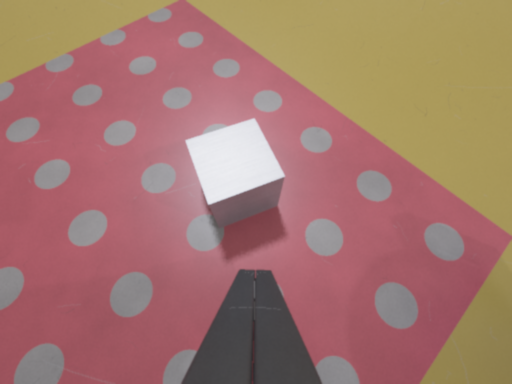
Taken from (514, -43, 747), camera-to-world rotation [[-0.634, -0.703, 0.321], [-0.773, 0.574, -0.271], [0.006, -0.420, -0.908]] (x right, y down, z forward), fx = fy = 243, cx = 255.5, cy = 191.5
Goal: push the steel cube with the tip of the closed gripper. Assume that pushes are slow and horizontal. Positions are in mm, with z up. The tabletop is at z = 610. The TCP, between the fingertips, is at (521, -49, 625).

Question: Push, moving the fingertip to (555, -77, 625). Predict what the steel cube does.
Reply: It slides, and turns counterclockwise by about 5° (seen from above).

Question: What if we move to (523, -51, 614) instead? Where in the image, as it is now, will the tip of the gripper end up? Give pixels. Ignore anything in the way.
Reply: (255, 279)

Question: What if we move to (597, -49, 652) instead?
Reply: (152, 145)
